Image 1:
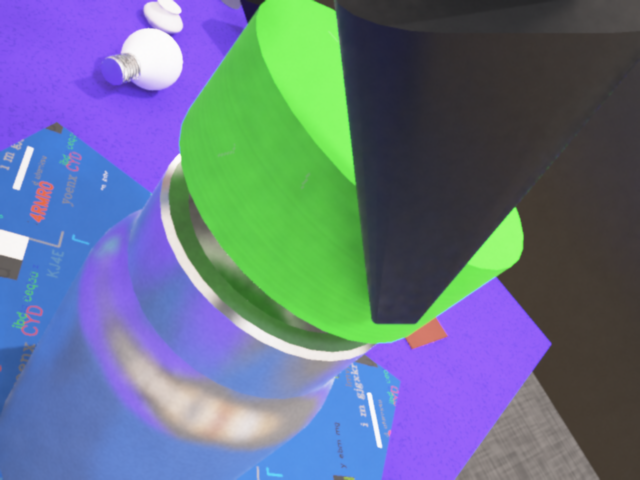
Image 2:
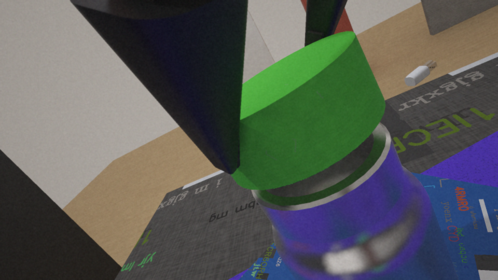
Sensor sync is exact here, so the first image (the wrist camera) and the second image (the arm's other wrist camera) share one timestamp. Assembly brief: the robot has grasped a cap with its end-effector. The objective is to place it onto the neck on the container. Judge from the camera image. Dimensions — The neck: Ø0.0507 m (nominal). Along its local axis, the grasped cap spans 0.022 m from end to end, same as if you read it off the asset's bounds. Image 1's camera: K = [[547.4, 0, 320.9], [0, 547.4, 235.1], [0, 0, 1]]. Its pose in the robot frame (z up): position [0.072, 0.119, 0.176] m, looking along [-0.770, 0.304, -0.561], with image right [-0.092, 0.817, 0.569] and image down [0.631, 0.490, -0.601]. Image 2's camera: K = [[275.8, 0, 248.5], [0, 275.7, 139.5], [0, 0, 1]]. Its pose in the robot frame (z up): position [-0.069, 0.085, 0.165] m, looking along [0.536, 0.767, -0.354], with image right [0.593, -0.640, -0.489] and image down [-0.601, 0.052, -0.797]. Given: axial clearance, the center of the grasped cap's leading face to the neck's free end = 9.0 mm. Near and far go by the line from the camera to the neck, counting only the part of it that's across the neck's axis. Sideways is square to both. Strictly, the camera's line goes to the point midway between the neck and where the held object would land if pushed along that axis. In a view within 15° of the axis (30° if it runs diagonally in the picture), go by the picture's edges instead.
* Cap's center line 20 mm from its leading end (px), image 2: [271, 84]
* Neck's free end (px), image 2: [312, 154]

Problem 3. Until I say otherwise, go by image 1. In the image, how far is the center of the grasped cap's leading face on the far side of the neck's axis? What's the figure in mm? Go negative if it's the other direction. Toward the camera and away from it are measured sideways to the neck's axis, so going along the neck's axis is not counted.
0.1
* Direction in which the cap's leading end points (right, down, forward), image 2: [0.53, 0.79, 0.31]
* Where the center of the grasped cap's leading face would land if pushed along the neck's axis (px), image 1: [292, 235]
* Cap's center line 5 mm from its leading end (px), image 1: [336, 187]
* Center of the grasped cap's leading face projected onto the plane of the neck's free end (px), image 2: [312, 154]
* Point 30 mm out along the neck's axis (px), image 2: [273, 80]
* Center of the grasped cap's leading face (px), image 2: [301, 134]

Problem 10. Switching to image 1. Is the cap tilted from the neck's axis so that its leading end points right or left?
Left

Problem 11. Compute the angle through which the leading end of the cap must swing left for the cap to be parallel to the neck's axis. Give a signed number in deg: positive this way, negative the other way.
-3.1
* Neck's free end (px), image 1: [291, 235]
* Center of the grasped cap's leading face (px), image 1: [319, 205]
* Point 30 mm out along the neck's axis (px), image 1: [394, 120]
